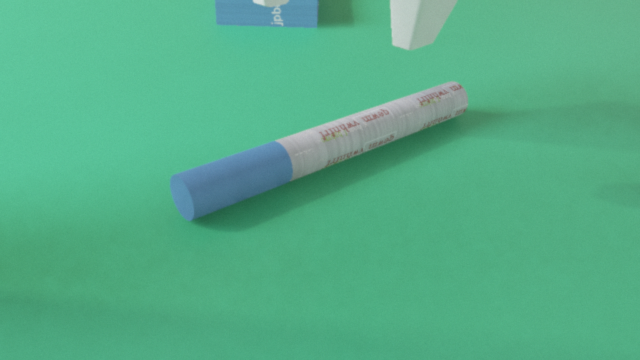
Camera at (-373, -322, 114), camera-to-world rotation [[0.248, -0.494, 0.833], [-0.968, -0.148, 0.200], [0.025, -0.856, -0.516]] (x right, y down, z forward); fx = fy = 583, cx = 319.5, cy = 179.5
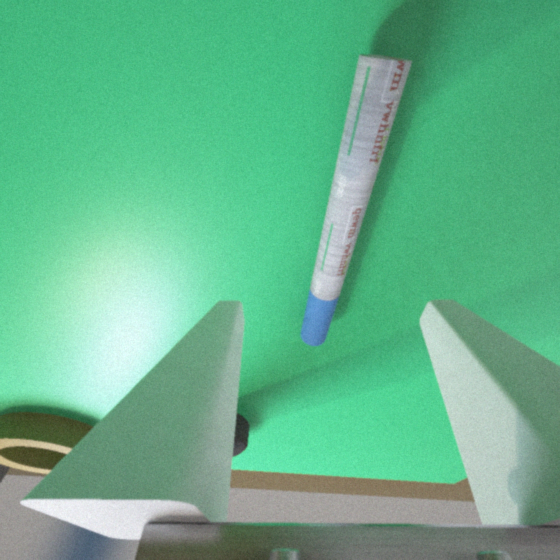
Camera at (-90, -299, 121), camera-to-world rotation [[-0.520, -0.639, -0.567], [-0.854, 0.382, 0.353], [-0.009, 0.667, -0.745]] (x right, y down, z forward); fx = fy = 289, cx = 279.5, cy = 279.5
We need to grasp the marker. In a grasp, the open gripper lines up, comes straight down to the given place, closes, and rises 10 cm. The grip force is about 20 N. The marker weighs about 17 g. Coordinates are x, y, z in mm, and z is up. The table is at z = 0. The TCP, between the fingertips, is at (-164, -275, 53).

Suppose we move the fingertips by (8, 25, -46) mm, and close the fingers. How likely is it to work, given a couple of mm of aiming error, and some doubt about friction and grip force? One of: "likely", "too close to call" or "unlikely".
unlikely
